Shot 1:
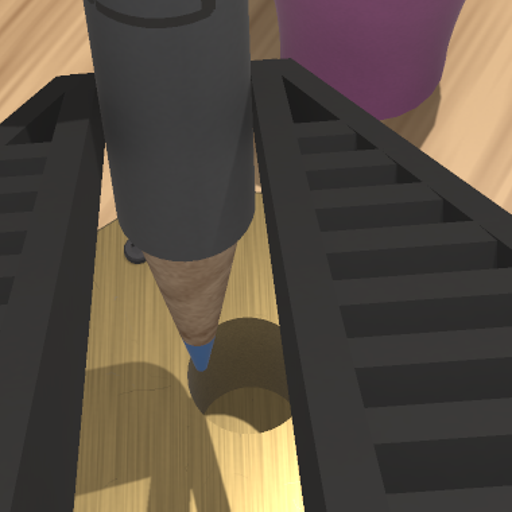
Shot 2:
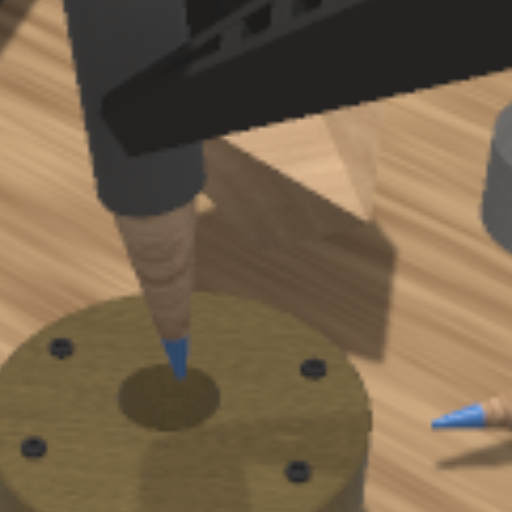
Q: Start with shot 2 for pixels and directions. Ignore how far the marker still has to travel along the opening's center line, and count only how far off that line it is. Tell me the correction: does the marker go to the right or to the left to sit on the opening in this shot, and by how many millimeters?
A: To the left, 2.0 millimeters
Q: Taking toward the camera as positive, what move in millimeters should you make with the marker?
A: -6.8 mm
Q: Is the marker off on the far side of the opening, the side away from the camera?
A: No
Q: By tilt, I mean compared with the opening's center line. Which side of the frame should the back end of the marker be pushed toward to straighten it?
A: Right
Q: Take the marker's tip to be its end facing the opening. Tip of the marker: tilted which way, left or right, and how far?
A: 8° to the right
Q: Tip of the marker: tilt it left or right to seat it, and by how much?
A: Left by 8°
